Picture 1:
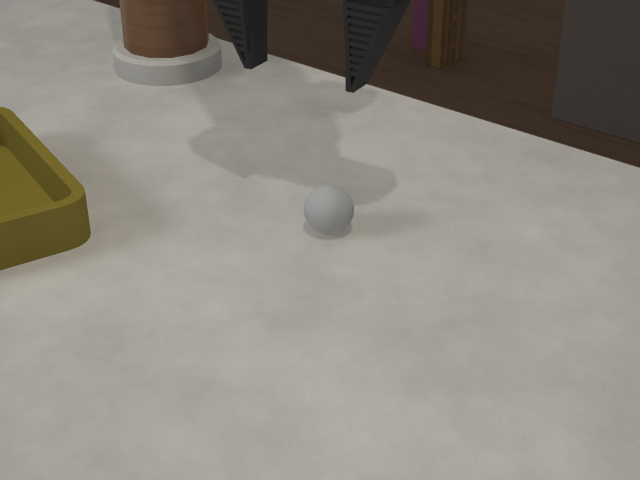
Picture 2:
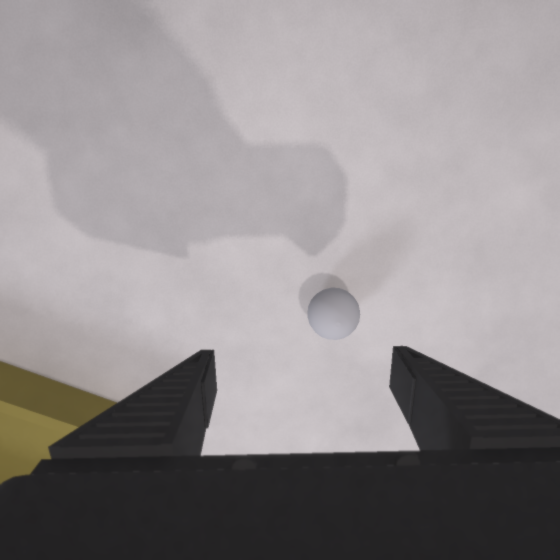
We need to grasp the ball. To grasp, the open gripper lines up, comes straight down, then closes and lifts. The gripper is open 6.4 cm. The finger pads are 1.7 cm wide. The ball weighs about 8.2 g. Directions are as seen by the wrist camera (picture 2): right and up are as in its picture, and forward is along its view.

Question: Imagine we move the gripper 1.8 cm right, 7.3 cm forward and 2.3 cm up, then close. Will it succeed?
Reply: Yes.

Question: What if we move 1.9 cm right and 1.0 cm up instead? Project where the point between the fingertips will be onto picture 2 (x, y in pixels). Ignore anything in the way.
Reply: [356, 340]

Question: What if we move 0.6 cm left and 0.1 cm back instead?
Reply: [286, 369]
